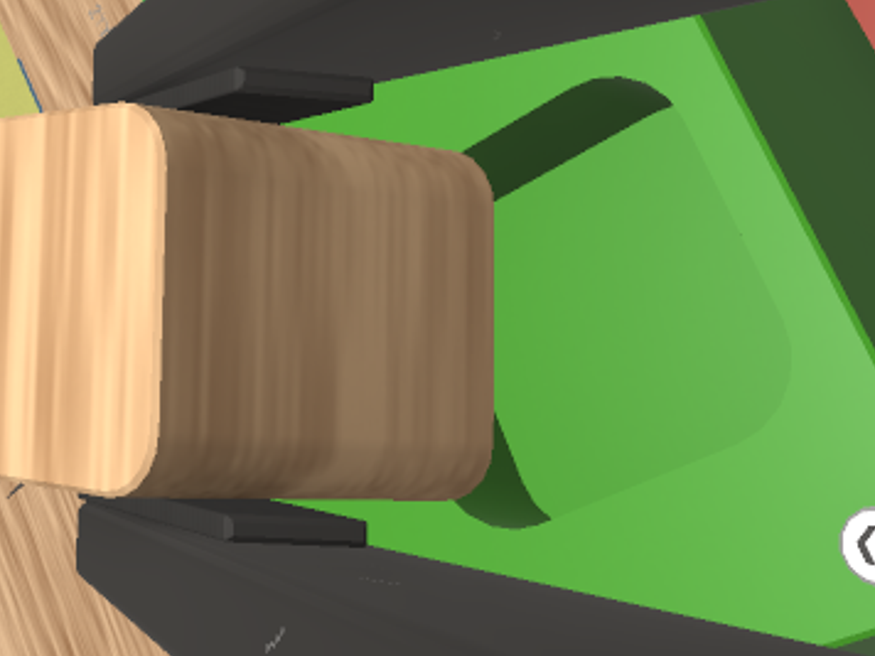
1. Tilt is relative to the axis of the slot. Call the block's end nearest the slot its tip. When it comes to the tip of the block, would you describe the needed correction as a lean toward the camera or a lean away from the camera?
Away
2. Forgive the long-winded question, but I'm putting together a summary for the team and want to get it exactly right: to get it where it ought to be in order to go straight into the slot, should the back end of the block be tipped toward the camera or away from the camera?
Toward
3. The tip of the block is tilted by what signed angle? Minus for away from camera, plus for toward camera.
+6°
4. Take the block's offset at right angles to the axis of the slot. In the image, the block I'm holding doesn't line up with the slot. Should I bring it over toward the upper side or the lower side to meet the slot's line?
upper
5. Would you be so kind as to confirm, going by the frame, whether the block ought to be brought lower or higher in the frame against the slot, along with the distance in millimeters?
Higher, 4.8 mm
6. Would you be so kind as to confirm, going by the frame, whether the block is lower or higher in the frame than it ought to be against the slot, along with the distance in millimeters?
Lower, 4.8 mm
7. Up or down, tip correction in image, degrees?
Down 4°
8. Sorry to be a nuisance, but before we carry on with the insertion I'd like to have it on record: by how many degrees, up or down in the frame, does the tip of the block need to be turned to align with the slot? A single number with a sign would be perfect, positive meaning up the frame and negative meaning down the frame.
-4°
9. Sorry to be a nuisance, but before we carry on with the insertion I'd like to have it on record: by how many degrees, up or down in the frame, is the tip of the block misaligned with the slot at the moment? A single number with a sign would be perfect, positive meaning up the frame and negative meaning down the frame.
+4°
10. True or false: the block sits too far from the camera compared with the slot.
True
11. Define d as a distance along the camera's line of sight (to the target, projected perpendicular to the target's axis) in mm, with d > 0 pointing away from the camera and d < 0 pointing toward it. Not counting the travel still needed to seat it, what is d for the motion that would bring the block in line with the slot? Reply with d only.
-7.9
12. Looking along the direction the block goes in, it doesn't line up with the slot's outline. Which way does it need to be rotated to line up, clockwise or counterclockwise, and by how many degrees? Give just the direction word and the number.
counterclockwise 26
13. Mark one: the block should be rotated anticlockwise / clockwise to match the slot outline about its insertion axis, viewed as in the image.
anticlockwise
